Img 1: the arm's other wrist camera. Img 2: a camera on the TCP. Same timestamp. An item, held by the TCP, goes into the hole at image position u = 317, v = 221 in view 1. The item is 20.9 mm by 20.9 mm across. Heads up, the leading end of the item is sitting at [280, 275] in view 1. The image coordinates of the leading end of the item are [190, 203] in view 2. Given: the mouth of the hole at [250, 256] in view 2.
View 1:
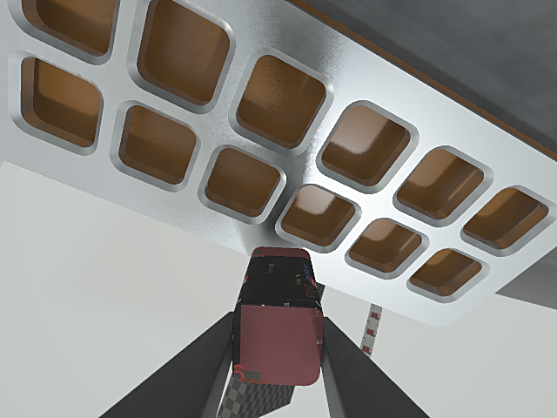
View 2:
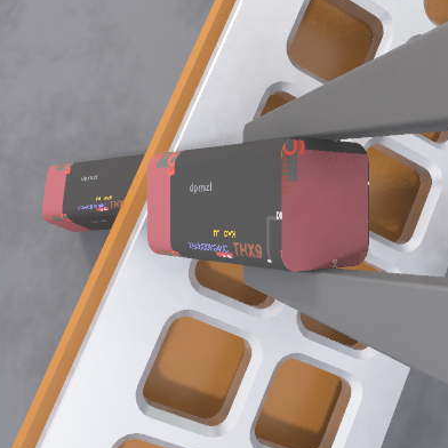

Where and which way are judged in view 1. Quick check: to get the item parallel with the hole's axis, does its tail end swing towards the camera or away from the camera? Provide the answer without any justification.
Away
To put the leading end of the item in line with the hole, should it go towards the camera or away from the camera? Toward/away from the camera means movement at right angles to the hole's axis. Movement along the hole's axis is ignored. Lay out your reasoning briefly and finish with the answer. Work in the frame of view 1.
View 1: leading end at [280, 275], hole at [317, 221]
View 2: leading end at [190, 203], hole at [250, 256]
Let g be the gap along the axis, d the offset away from view 1's camera, and s the offset to the right in view 1
s ≈ -13.9 mm
In view 1 it looks 17.7 mm out along the axis: 0.58 g + 0.81 d + 0.09 s = 17.7
In view 2 it looks -15.2 mm out along the axis: 0.34 g - 0.88 d + 0.32 s = -15.2
Solving: g = 10.1 mm, d = 16.1 mm
Answer: Towards
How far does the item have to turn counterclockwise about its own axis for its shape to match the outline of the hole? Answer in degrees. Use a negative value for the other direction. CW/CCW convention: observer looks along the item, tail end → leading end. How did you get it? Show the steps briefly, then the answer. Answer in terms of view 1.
Across its leading end, its midline runs from [251, 273] to [309, 276]
Matched to the hole, that would run from [253, 262] to [305, 287]
So it's rolled about 24° counterclockwise
Answer: -24
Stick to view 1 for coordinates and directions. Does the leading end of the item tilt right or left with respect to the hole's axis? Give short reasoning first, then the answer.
Leading end at [280, 275]
30 mm back along its center line: [278, 323]
If it were straight, that would be at [276, 354]
The difference has a component of 3.7 px right
At about 3.7 px/mm, that's 3.7 / 3.7 = 1.0 mm
Its tail end leans asin(1.0 / 30) = 2° that way, so its leading end points left
Answer: Left
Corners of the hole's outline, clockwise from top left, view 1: [305, 184], [361, 210], [328, 252], [276, 231]
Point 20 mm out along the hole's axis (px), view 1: [322, 259]
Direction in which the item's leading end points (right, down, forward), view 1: [0.02, -0.20, 0.98]
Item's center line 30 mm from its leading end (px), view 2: [288, 204]
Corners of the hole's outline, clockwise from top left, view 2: [228, 194], [306, 231], [272, 315], [191, 281]
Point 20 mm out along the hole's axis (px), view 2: [282, 264]
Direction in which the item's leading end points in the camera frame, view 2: [-0.64, 0.00, 0.77]
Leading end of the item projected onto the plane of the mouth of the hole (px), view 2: [179, 203]
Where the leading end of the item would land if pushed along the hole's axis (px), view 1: [281, 255]
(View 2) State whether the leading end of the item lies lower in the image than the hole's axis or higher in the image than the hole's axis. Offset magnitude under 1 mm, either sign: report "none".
Higher
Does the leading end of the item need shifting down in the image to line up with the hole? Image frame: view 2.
Yes
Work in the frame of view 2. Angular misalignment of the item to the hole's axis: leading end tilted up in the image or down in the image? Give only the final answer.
Down
